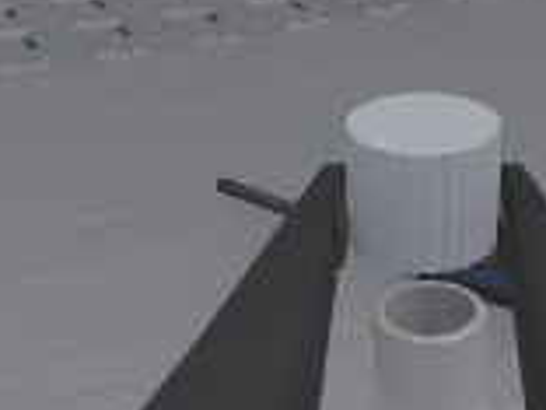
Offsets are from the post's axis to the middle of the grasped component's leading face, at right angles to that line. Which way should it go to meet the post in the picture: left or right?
Right
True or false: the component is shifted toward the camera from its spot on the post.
False
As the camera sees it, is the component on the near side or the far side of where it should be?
the far side
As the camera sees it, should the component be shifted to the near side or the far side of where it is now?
the near side
